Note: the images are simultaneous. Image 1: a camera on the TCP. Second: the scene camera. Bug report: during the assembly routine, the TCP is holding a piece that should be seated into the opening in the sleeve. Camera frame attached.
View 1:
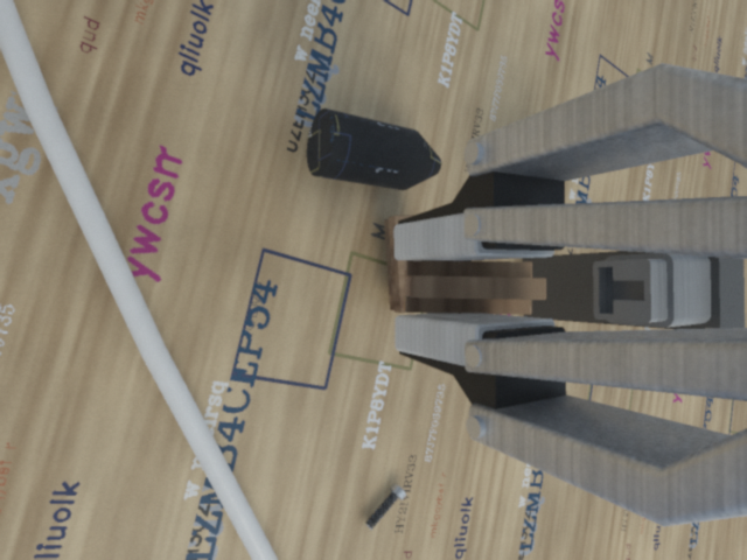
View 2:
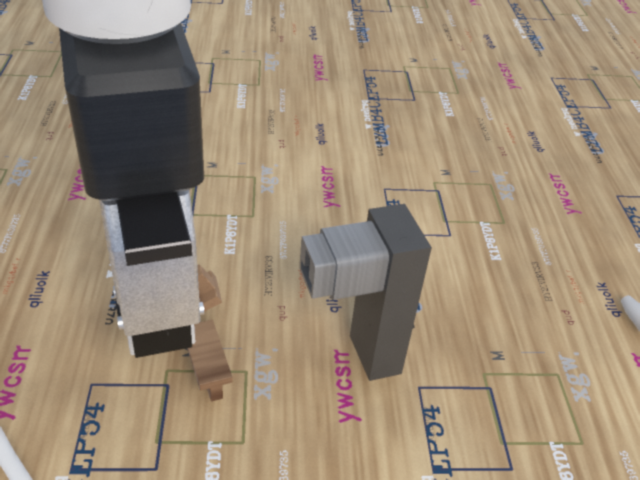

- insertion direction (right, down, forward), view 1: [0.86, -0.01, 0.51]
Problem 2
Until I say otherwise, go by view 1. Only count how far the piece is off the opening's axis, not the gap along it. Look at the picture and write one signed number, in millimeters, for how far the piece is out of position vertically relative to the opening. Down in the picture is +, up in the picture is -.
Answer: -1.5 mm
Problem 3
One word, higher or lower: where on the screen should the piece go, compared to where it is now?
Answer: lower
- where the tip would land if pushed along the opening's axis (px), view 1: [623, 285]
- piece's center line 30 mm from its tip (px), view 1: [427, 286]
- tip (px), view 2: [210, 279]
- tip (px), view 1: [536, 288]
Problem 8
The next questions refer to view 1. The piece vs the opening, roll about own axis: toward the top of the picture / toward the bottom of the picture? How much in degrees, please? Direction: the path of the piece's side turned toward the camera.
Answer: down, 1°
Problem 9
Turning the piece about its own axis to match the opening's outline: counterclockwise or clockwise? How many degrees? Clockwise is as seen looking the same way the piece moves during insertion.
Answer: counterclockwise, 1°
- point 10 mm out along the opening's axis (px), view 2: [283, 271]
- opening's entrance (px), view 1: [620, 290]
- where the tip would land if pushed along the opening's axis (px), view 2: [306, 263]
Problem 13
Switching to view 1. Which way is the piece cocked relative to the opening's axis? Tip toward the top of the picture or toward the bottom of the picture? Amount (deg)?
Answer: down, 3°
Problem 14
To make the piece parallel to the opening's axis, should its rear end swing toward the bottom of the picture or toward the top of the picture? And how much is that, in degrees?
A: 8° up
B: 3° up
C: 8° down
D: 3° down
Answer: D
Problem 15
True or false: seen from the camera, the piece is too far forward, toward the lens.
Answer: True
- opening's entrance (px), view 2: [306, 267]
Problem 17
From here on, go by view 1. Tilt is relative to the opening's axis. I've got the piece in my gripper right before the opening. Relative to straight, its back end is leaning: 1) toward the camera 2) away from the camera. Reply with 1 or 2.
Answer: 2
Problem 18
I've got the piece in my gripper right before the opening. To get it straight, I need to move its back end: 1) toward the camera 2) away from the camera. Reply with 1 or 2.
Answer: 1
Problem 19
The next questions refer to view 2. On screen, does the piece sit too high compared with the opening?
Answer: Yes
